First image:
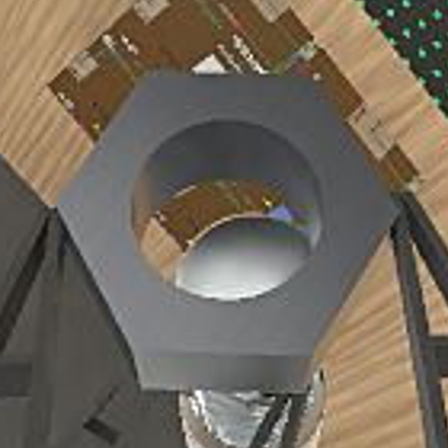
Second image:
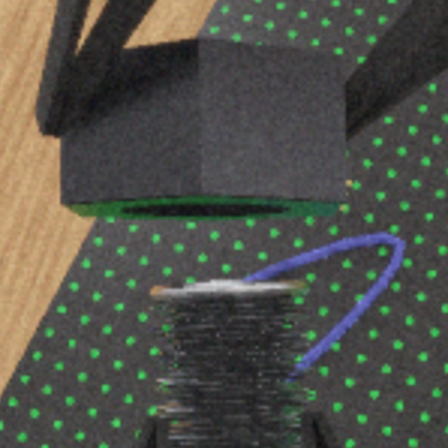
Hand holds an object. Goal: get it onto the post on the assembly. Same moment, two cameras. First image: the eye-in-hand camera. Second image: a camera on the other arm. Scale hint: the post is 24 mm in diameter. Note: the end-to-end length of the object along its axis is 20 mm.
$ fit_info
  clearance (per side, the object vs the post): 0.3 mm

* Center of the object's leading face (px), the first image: (226, 259)
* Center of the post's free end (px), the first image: (253, 282)
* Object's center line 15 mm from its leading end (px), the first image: (226, 222)
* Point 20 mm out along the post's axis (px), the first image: (253, 232)
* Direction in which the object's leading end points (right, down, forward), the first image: [0.12, 0.31, 0.95]
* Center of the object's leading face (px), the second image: (205, 210)
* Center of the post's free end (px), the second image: (229, 283)
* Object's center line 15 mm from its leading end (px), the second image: (203, 106)
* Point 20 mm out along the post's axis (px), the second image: (223, 146)
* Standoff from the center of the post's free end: 1.1 cm
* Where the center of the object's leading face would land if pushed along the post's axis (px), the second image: (208, 284)
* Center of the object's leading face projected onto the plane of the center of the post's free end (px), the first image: (227, 285)

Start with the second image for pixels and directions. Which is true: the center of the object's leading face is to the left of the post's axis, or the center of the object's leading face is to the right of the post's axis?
Left

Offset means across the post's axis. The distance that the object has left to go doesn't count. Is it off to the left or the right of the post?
left

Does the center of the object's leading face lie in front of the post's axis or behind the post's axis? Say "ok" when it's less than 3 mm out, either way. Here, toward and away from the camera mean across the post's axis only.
ok

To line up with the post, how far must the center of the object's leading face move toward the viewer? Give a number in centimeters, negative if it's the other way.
-0.2

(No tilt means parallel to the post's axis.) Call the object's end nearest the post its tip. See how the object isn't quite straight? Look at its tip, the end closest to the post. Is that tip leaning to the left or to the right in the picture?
Left

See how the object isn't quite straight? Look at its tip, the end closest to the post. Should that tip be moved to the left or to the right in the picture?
Right

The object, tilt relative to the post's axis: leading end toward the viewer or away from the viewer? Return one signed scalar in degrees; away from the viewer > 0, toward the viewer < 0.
1
